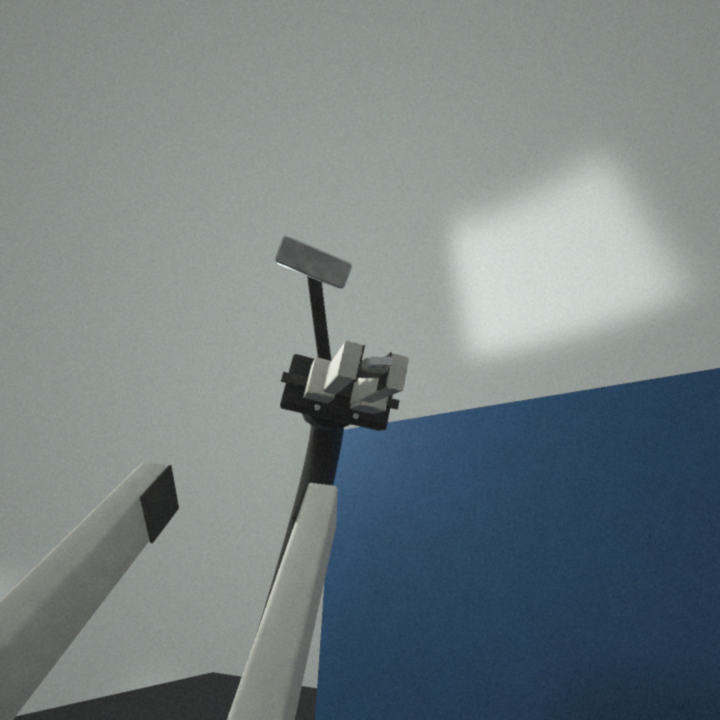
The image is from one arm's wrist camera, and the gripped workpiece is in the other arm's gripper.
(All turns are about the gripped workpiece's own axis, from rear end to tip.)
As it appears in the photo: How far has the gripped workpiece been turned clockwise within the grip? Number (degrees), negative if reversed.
-13
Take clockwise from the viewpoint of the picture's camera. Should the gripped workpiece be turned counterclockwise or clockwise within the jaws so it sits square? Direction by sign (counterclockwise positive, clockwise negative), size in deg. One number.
-13
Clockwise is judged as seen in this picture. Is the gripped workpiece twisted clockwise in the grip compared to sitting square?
no
